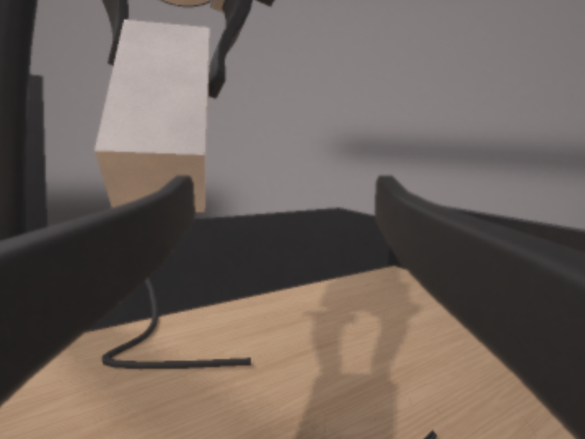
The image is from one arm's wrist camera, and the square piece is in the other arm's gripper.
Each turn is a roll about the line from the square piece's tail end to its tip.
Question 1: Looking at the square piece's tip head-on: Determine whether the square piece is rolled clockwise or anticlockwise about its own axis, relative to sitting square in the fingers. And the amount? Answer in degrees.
anticlockwise, 19°
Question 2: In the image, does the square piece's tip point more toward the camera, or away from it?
toward
